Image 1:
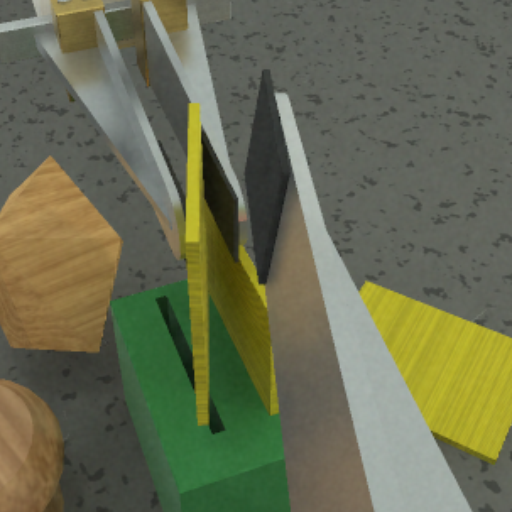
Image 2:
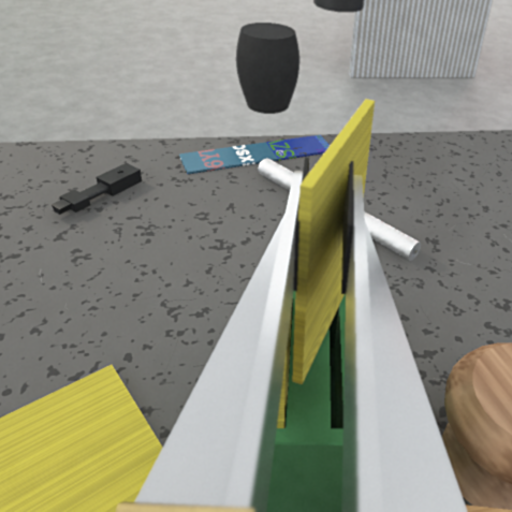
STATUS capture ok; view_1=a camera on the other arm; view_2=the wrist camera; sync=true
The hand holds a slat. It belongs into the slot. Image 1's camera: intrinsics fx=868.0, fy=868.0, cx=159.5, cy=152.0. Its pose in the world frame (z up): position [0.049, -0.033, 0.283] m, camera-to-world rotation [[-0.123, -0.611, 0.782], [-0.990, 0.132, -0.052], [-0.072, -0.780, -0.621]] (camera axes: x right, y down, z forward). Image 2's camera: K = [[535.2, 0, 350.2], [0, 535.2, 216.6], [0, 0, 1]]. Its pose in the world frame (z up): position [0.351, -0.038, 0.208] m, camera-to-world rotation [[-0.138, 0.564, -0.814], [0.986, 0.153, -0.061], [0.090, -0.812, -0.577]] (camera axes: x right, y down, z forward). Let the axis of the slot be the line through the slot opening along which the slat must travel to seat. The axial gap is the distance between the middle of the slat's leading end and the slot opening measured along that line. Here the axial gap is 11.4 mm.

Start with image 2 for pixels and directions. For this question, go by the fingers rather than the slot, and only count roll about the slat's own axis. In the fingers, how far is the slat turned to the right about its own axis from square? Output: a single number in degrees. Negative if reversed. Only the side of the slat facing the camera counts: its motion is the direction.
-17

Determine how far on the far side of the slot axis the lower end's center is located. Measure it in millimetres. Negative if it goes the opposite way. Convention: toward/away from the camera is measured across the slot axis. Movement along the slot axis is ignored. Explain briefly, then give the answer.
Image 2: lower end at (327, 321), slot at (335, 356)
Image 1: lower end at (203, 347), slot at (187, 359)
Let g be the gap along the axis, d the offset away from image 2's camera, and s the offset to the right in image 2
s ≈ -4.2 mm
In image 2 it looks 11.5 mm out along the axis: 0.64 g + 0.77 d + 0.01 s = 11.5
In image 1 it looks 3.3 mm out along the axis: 0.62 g - 0.78 d - 0.13 s = 3.3
Solving: g = 11.4 mm, d = 5.5 mm
Answer: 5.5

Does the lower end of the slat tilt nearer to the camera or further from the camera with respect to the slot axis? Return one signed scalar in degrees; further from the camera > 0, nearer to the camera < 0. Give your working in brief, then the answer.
If it were straight, the slat would be seen about 44° from end-on
It's seen about 43° from end-on
Its top leans 44 - 43 = 1° nearer to the camera, so its lower end points further from the camera
Answer: 1

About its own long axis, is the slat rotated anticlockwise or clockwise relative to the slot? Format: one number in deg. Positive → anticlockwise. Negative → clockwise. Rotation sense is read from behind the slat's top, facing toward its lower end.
-20

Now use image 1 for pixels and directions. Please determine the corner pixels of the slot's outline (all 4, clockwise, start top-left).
(155, 298), (166, 295), (225, 430), (212, 434)

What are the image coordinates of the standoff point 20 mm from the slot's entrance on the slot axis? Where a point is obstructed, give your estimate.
(184, 318)

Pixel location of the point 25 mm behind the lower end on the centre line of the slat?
(200, 291)

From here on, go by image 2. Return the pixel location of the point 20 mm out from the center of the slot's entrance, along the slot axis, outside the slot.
(340, 316)

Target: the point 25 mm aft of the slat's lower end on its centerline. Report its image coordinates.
(331, 267)

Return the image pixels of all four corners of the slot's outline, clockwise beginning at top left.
(328, 299), (339, 299), (344, 429), (330, 428)

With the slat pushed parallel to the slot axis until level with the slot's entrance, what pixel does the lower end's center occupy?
(325, 343)

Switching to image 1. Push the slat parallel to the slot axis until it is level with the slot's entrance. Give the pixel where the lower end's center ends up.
(204, 370)

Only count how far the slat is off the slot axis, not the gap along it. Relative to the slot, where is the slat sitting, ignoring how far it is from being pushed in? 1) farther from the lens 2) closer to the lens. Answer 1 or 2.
2

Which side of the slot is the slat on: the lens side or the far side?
the lens side
